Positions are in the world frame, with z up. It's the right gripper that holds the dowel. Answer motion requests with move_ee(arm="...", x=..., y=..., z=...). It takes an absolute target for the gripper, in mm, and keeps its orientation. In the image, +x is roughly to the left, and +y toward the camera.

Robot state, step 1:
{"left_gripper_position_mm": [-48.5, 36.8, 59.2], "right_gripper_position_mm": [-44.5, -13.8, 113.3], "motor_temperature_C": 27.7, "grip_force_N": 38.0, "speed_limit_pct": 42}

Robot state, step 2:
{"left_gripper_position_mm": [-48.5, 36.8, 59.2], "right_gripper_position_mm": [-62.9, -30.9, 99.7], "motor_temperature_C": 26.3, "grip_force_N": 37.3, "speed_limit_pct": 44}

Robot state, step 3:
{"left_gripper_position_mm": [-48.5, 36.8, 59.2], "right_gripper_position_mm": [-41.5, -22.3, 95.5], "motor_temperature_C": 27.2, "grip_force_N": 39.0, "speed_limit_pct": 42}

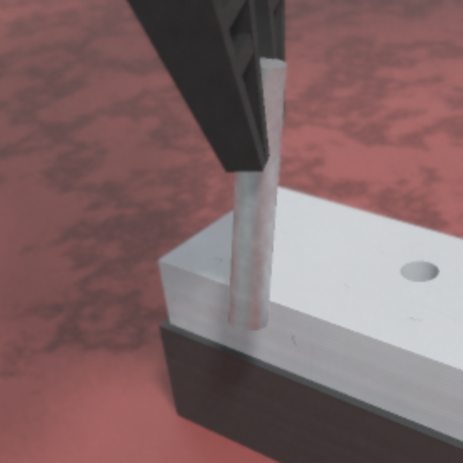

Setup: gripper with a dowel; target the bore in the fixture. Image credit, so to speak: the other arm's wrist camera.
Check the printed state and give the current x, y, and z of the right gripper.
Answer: [-41.5, -22.3, 95.5]
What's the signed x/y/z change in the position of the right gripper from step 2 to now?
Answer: [21.4, 8.6, -4.2]
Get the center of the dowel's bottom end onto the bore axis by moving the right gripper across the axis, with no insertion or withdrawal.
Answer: move_ee(arm="right", x=-66.0, y=-34.1, z=95.5)
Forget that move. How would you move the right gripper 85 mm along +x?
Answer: move_ee(arm="right", x=43.5, y=-22.3, z=95.5)
